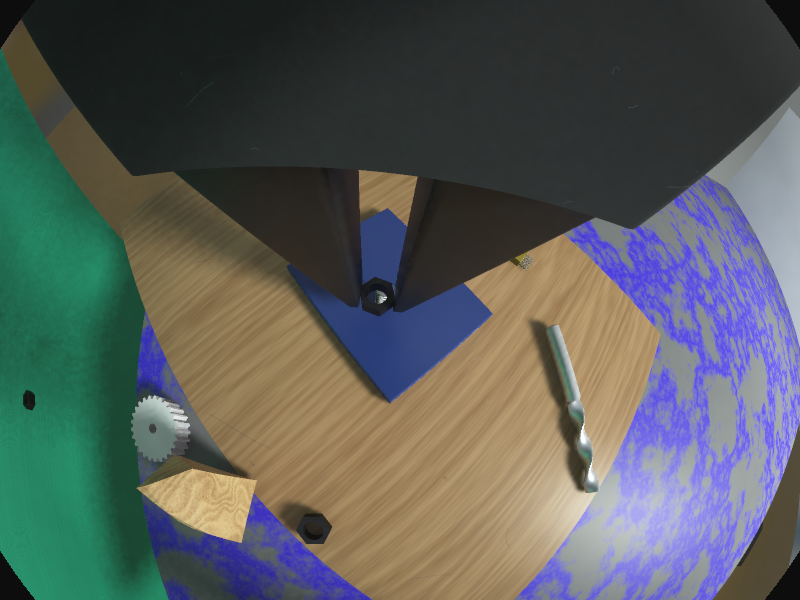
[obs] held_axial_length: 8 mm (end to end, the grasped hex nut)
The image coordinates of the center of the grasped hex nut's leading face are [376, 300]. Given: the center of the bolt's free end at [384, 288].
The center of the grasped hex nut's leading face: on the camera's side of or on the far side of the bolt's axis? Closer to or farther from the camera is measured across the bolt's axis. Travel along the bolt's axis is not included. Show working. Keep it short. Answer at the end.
Lower end at [376, 300], bolt at [384, 288]
Gap along the axis ≈ 4.7 mm
Pushed straight on, it lands at [376, 304]
Its miss has a component of 16.3 px towards the camera
Scale that way ≈ 1.67 px/mm
Offset = 16.3 / 1.67 = 9.8 mm
So: Camera's side
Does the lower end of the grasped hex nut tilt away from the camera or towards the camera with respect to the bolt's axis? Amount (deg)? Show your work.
Lower end at [376, 300]
10 mm back along its center line: [377, 292]
If it were straight, that would be at [377, 291]
The difference has a component of 0.9 px towards the camera
At about 1.84 px/mm, that's 0.9 / 1.84 = 0.5 mm
Its rear end leans asin(0.5 / 10) = 3° that way, so its lower end points away from the camera
So: 3° away
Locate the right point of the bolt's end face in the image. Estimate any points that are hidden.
[393, 289]
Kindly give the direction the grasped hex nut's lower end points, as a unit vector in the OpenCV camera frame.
[-0.10, 0.39, 0.91]
